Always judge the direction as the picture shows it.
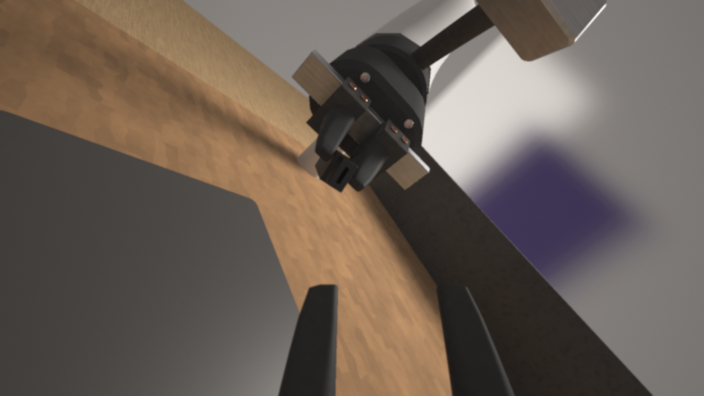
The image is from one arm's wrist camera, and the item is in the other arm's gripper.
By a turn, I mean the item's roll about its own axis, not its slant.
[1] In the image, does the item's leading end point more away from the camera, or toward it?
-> Toward
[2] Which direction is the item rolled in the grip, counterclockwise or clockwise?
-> Counterclockwise
